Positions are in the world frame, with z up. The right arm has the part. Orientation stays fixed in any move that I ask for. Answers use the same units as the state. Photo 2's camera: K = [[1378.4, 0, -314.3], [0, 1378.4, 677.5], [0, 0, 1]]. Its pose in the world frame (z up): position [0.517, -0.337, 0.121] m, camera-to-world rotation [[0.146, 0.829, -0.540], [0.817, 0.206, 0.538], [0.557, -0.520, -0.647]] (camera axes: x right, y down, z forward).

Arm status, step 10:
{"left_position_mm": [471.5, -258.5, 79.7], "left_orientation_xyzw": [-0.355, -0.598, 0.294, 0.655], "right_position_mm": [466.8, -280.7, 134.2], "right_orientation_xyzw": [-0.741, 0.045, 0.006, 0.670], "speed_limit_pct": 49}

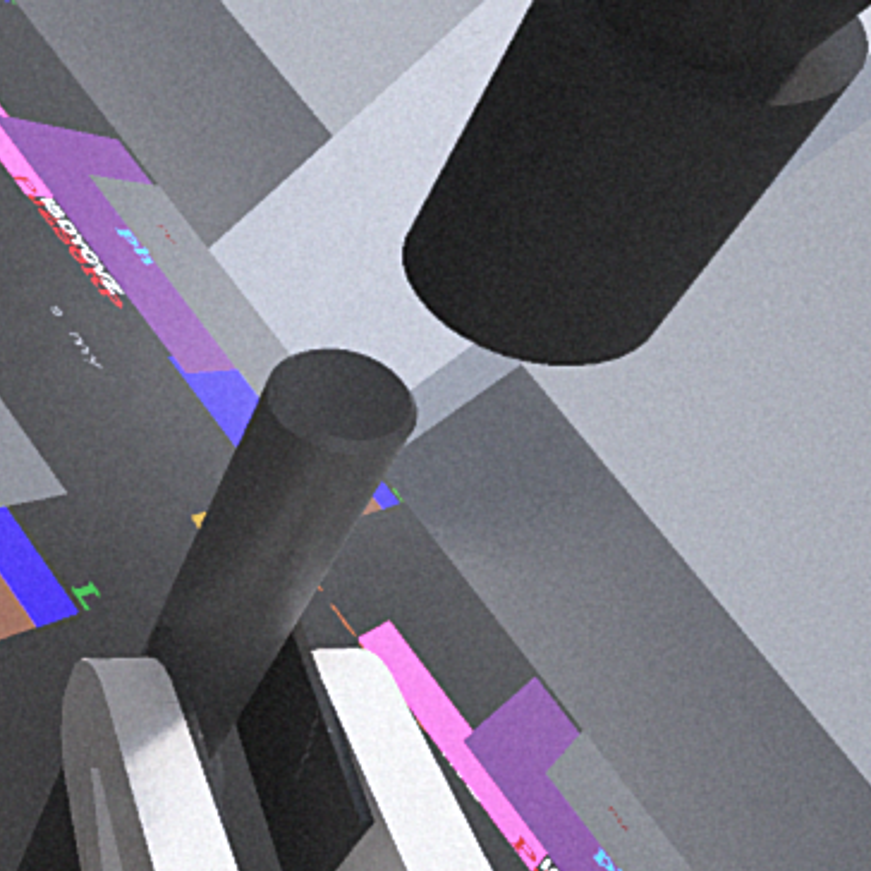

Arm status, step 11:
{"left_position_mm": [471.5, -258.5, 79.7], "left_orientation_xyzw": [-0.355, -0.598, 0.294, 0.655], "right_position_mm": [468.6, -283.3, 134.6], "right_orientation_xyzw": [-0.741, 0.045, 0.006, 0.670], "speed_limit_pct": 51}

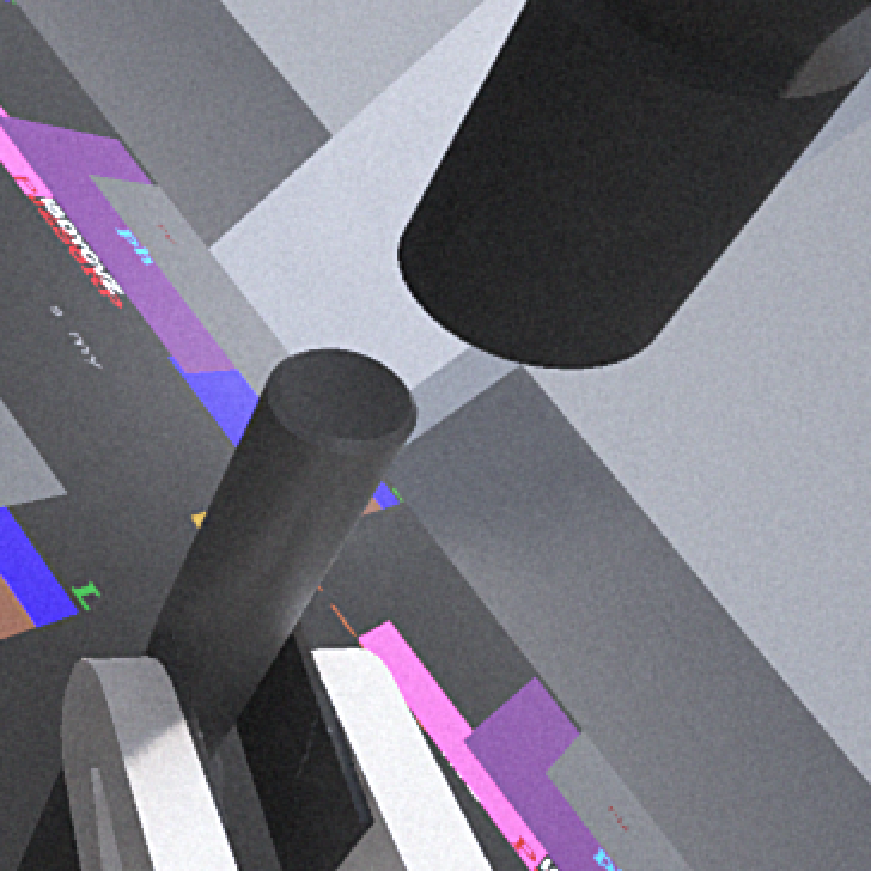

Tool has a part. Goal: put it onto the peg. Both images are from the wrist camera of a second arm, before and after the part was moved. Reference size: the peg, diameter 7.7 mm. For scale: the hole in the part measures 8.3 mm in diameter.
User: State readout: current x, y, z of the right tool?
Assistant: [468.6, -283.3, 134.6]
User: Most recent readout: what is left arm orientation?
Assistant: [-0.355, -0.598, 0.294, 0.655]
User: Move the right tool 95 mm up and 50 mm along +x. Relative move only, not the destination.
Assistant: [50.0, 0.0, 95.0]
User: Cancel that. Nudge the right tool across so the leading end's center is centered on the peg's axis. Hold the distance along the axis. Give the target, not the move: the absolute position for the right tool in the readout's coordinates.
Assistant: [472.2, -291.8, 128.6]
